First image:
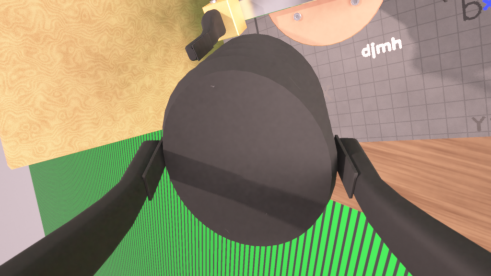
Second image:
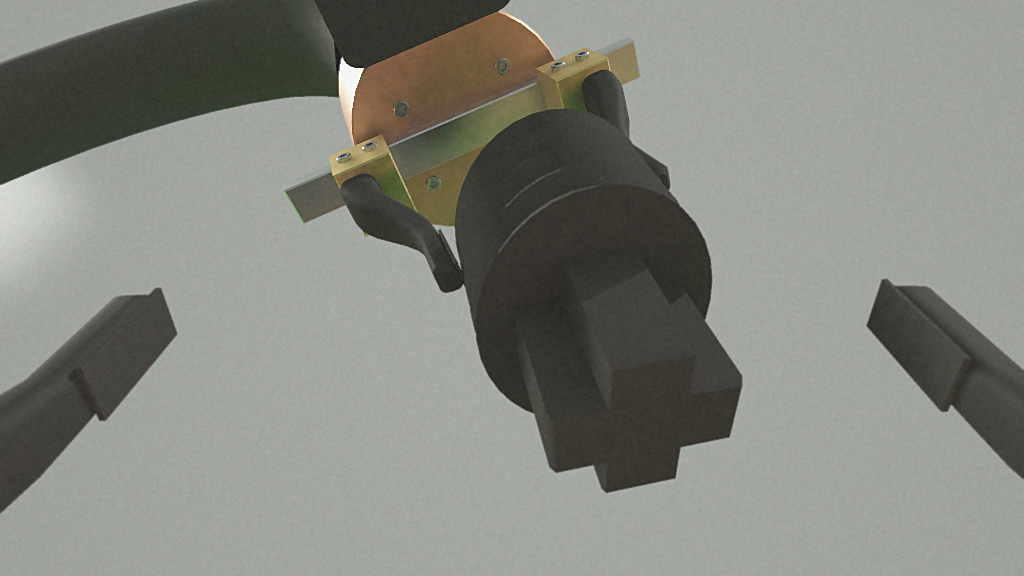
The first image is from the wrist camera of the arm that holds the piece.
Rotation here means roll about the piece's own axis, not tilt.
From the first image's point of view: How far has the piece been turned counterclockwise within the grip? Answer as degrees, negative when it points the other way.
12.7
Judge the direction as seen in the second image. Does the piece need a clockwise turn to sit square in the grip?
no
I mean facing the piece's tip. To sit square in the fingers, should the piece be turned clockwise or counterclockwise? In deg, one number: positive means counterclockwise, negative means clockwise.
12.7
